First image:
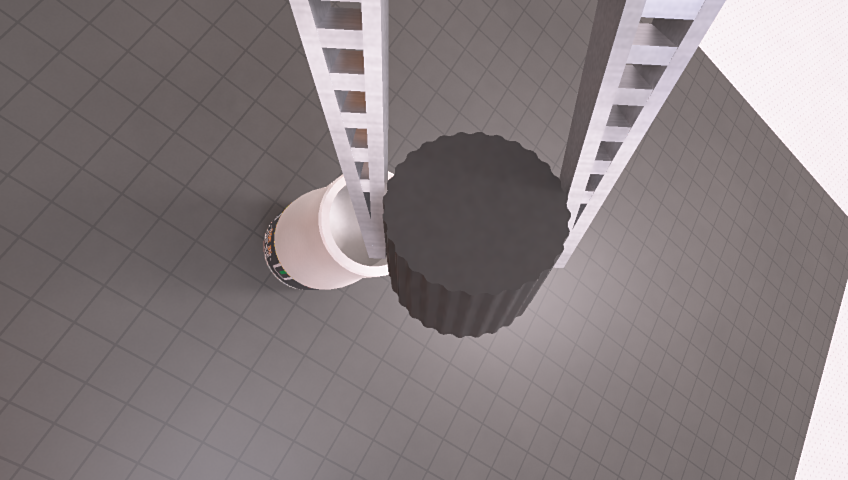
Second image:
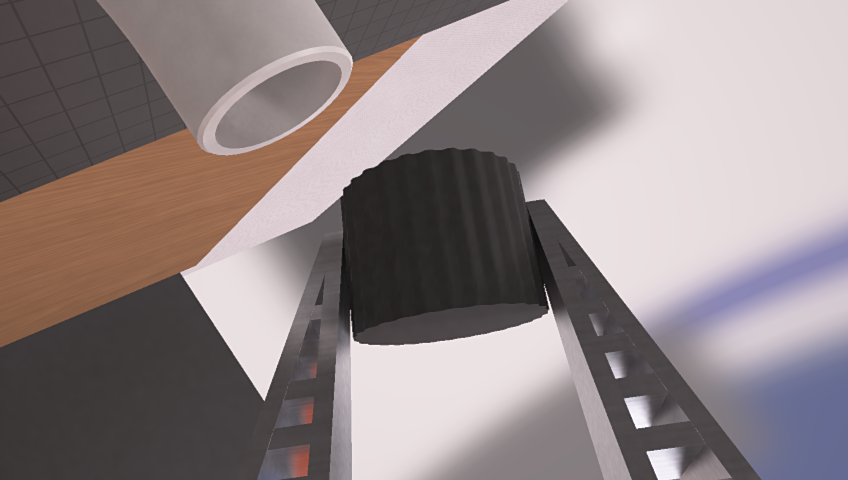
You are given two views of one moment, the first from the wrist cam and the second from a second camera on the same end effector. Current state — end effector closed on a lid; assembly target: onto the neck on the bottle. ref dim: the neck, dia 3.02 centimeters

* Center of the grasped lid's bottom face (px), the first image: (463, 264)
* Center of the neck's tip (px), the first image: (373, 221)
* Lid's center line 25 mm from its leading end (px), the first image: (475, 210)
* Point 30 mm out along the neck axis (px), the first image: (419, 203)
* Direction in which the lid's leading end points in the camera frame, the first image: [-0.02, 0.45, 0.89]
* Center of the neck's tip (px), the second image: (281, 107)
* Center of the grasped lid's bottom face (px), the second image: (430, 193)
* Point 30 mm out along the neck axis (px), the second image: (376, 251)
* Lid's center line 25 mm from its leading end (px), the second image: (449, 318)
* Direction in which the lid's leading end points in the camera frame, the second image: [-0.14, -0.94, 0.32]
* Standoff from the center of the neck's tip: 26.0 mm
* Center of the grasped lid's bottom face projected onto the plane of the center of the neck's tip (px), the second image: (357, 83)
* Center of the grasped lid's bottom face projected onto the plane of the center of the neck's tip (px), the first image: (417, 269)
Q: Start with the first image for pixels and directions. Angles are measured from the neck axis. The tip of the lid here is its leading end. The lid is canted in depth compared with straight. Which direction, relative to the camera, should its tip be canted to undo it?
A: Toward the camera
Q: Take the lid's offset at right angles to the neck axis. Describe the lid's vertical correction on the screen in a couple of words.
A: Move it up
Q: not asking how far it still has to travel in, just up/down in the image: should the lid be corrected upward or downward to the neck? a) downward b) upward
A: b
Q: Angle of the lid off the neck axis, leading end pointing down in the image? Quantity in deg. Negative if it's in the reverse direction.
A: +26
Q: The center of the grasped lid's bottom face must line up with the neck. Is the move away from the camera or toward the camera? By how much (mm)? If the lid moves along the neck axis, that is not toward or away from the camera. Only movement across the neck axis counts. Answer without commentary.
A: Toward, 9.5 mm
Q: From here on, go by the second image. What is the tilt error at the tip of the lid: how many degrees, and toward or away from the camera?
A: 20° away from the camera
